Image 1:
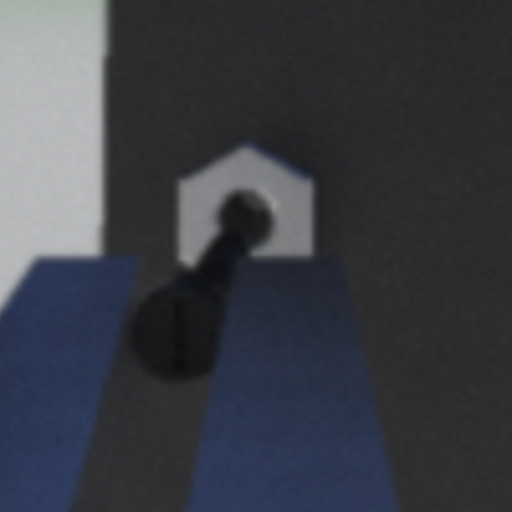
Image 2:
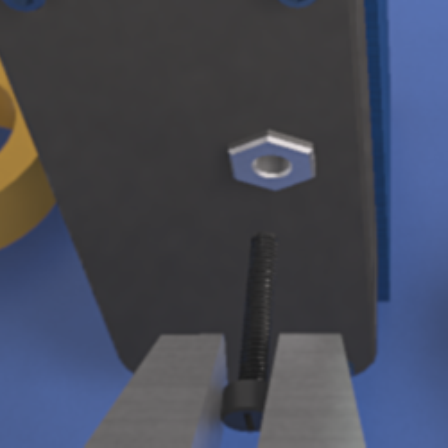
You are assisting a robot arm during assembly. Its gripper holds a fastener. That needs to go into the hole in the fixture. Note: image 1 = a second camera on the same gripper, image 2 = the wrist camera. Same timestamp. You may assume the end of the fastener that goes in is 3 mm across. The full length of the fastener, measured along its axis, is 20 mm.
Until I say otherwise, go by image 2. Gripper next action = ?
It's lined up and straight, so guide it straight in.

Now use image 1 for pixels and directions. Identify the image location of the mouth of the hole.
(245, 218)

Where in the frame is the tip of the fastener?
(229, 251)

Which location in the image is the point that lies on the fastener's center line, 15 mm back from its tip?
(194, 311)

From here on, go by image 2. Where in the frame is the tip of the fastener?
(264, 237)

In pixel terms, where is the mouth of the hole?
(272, 166)

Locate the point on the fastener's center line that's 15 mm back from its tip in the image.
(253, 370)

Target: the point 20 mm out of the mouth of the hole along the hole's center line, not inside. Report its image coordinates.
(258, 330)

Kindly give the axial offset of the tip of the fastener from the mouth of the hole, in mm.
9.3

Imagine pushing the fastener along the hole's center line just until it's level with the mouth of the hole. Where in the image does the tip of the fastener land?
(270, 166)

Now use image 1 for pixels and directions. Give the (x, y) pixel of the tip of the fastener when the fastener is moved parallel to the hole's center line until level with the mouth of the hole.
(247, 220)

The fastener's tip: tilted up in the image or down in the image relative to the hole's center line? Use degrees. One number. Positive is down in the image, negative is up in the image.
0.0
